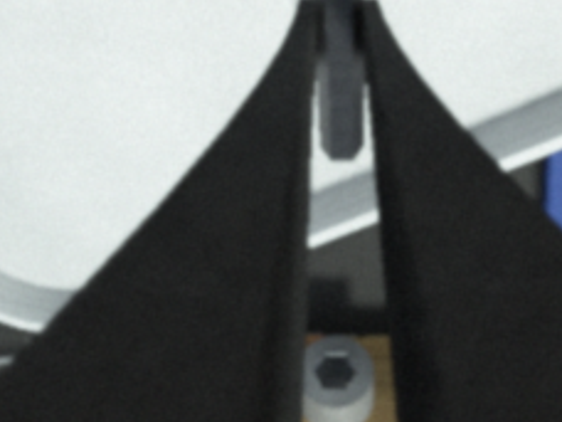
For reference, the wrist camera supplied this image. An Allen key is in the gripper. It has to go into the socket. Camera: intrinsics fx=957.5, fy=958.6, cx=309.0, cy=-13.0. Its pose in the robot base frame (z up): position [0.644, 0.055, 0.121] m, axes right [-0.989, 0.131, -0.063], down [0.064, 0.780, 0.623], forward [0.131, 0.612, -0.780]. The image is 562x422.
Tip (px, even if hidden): (342, 148)
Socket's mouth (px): (335, 371)
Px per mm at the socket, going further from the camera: 4.8
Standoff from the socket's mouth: 59.1 mm
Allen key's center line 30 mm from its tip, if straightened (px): (338, 3)
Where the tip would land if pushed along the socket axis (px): (347, 350)

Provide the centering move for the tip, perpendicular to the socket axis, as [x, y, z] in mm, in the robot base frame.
[2.3, -0.2, 4.4]

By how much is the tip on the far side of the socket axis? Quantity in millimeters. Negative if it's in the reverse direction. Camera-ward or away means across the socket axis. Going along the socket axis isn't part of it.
4.3

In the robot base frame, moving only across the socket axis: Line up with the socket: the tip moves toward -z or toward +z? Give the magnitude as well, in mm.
+z, 4.4 mm

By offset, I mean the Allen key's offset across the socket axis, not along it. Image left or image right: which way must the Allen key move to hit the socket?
Image left

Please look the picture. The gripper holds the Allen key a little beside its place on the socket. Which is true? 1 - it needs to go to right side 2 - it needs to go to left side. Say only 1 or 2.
2

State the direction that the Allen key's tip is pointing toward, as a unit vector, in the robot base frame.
[0.09, 1.00, 0.00]
